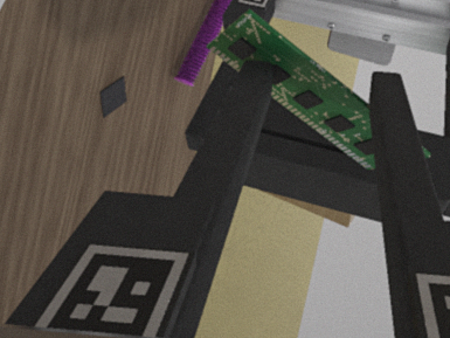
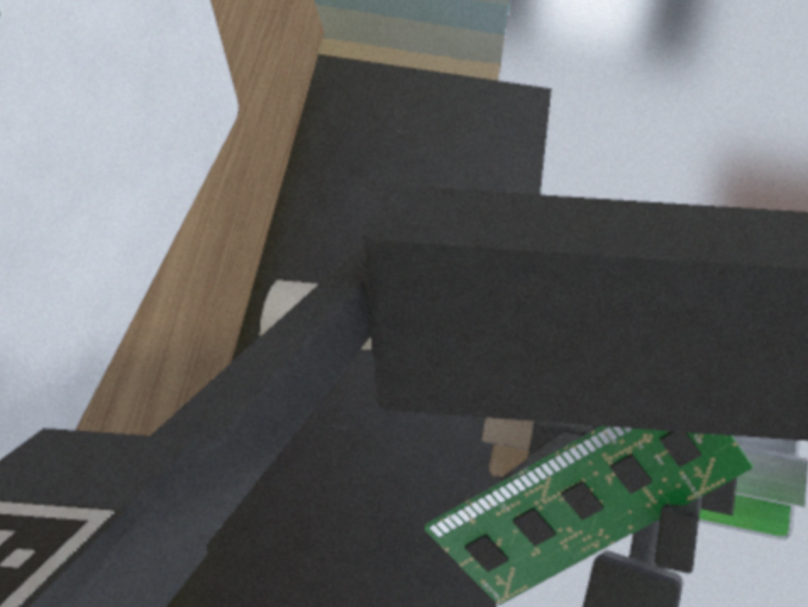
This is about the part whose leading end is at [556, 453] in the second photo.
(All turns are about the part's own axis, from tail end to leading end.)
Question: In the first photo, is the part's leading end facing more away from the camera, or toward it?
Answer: away
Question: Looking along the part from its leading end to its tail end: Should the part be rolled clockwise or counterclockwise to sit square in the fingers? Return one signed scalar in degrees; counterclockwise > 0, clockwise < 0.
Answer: -21.2
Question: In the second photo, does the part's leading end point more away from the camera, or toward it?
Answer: toward
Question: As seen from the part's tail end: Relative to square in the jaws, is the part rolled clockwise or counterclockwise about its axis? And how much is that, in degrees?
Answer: clockwise, 21.2°
